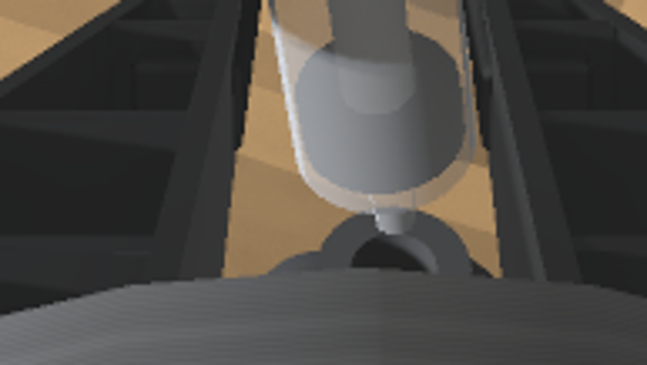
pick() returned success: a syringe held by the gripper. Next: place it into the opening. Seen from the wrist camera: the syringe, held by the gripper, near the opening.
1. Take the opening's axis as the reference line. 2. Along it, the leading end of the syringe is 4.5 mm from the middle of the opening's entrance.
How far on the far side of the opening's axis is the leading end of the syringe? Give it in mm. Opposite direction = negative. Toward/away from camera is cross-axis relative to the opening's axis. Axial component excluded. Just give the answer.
2.4
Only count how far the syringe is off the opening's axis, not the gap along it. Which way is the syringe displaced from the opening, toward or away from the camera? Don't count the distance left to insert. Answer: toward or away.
away
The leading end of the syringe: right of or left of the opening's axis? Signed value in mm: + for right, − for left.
0.1
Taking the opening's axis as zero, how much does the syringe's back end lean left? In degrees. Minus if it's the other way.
6
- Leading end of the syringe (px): x=395, y=220
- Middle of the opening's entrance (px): x=393, y=268
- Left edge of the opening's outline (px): x=350, y=267
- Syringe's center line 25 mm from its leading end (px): x=371, y=39
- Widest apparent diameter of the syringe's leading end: 38 px
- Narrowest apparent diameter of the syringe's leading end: 29 px
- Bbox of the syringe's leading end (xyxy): [376, 205, 414, 234]
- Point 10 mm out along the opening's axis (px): x=394, y=204
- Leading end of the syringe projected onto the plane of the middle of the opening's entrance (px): x=395, y=248
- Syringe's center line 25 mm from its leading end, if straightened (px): x=398, y=44
